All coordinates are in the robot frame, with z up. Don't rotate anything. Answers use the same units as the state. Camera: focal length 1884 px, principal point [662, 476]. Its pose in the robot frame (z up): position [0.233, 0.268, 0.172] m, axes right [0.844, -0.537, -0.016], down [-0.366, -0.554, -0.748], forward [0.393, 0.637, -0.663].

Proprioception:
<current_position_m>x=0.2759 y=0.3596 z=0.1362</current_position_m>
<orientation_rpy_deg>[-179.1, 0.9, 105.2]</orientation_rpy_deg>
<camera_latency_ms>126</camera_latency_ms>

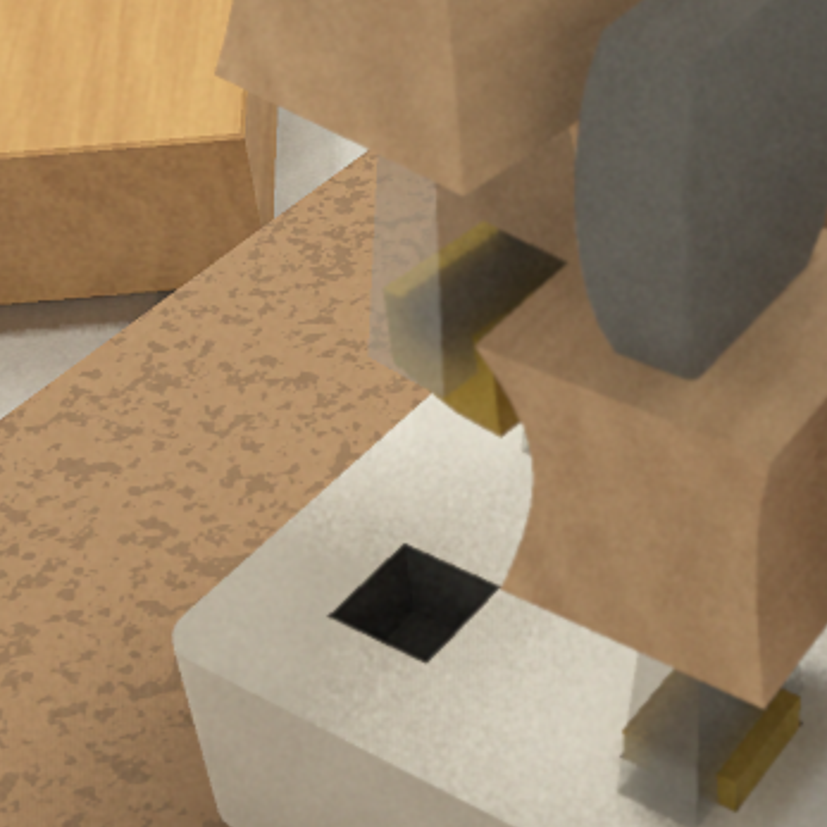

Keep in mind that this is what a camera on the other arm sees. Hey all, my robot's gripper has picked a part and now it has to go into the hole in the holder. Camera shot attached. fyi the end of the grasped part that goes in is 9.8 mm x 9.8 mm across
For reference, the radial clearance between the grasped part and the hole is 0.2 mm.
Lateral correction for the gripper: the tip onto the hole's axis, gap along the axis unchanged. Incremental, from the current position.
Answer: x=-0.0044 y=0.0103 z=0.0000

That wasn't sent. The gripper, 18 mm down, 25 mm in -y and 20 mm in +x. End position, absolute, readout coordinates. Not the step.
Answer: x=0.2959 y=0.3346 z=0.1182

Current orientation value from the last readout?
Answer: [-179.1, 0.9, 105.2]
